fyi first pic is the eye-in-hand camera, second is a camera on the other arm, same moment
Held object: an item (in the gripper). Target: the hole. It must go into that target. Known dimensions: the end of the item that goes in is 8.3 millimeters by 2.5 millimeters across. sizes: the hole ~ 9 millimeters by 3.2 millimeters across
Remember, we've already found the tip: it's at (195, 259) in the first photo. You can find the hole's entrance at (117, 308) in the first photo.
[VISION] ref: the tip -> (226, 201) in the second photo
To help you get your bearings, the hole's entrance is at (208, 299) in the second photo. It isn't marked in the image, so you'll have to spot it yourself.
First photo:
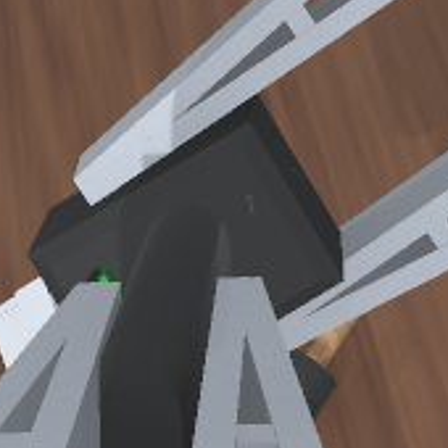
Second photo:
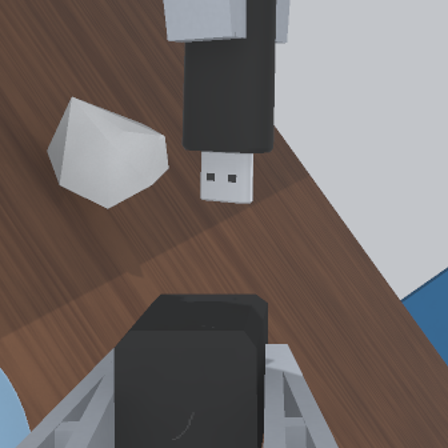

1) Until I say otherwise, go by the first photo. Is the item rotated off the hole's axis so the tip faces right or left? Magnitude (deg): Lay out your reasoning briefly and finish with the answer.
Tip at (195, 259)
30 mm back along its center line: (162, 385)
If it were straight, that would be at (170, 397)
The difference has a component of 9.8 px left
At about 13.93 px/mm, that's 9.8 / 13.93 = 0.7 mm
Its tail end leans asin(0.7 / 30) = 1° that way, so its tip points right
Answer: 1° right
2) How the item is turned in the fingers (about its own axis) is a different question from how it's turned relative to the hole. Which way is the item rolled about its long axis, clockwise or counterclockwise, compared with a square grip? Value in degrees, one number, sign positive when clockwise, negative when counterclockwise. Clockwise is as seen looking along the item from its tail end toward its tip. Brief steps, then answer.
Across its tip, its midline runs from (181, 260) to (209, 259)
Square in the fingers, that would run from (181, 260) to (209, 259)
So it's rolled about 0°
Answer: 0
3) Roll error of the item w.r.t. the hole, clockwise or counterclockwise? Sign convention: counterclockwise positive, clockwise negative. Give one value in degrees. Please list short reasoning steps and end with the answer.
Across its tip, its midline runs from (181, 260) to (209, 259)
Matched to the hole, that would run from (183, 266) to (207, 252)
So it's rolled about 29° clockwise
Answer: -29
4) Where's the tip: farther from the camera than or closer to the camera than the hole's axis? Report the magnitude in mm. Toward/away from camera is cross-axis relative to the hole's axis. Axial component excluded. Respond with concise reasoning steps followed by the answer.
The first photo: tip at (195, 259), hole at (117, 308)
The second photo: tip at (226, 201), hole at (208, 299)
Let g be the gap along the axis, d the offset away from the first photo's camera, and s the offset to the right in the first photo
s ≈ 6.0 mm
In the first photo it looks -5.8 mm out along the axis: 0.35 g + 0.94 d - 0.05 s = -5.8
In the second photo it looks 13.2 mm out along the axis: 0.98 g + 0.17 d - 0.13 s = 13.2
Solving: g = 16.3 mm, d = -11.9 mm
Answer: 11.9 mm closer
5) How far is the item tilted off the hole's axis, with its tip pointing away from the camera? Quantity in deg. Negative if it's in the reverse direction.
+1
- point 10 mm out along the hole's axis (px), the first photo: (106, 346)
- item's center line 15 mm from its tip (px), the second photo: (228, 93)
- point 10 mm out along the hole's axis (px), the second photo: (207, 233)
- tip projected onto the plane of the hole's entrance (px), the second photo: (227, 319)
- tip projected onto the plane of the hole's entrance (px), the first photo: (205, 205)
